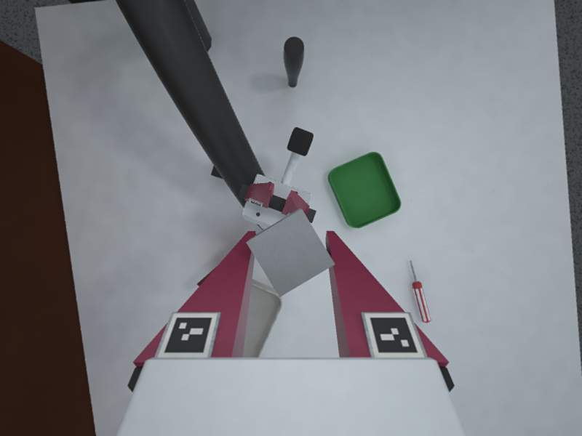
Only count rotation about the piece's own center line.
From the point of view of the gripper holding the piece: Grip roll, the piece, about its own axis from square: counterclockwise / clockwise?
counterclockwise
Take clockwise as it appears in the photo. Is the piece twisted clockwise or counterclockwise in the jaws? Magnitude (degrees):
counterclockwise, 31°
